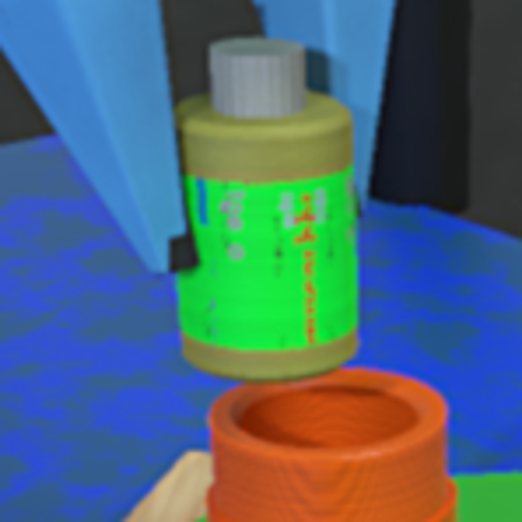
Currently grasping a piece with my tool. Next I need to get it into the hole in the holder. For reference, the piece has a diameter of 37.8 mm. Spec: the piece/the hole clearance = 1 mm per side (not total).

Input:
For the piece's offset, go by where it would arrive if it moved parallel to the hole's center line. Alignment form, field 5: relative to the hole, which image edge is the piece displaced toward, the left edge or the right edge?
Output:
Left edge
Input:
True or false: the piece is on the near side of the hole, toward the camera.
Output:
True
